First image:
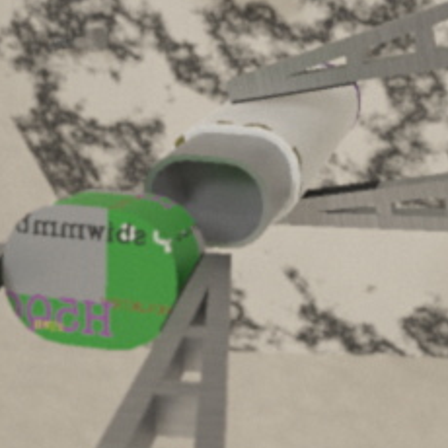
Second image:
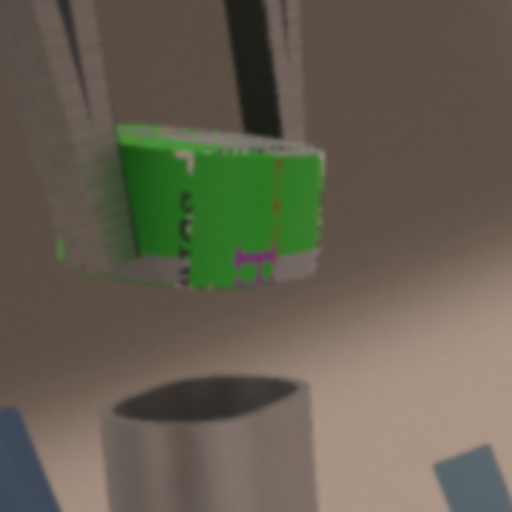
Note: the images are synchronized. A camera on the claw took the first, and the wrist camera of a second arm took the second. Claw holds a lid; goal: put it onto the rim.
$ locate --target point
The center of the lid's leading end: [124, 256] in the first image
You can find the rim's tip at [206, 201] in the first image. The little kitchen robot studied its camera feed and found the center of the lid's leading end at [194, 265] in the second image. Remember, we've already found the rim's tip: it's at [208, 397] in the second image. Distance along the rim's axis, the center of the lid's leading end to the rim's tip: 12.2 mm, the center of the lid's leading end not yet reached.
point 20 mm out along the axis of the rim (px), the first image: [167, 240]
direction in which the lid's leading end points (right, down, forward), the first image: [0.17, -0.12, 0.98]
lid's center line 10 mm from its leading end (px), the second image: [197, 173]
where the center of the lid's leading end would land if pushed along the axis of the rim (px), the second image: [204, 373]
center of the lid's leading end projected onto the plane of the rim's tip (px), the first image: [151, 232]

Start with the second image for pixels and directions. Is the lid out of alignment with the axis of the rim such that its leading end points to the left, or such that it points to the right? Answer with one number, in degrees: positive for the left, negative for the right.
7

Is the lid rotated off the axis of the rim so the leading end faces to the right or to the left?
left

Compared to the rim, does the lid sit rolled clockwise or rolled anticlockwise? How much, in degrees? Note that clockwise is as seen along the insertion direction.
0 deg

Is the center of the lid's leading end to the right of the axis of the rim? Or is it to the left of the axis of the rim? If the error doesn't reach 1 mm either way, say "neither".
neither

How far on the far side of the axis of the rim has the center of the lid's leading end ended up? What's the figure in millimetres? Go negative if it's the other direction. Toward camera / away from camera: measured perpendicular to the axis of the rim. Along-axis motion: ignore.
12.6

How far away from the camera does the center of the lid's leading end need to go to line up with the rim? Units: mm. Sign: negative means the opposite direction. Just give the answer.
-12.6

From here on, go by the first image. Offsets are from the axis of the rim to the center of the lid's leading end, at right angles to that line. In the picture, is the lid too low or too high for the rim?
It's too low in the picture.
